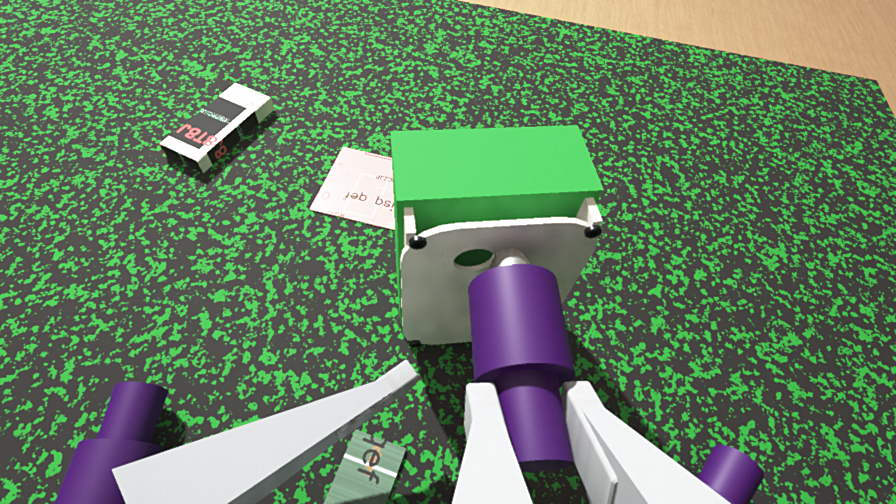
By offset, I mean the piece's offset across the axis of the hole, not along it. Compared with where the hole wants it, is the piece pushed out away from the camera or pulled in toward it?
Pulled in
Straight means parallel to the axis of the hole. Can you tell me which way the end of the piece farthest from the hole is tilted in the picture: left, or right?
Left
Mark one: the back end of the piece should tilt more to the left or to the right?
right
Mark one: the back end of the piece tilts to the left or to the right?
left
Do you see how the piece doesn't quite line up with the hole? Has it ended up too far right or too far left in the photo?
It's ended up too far right.
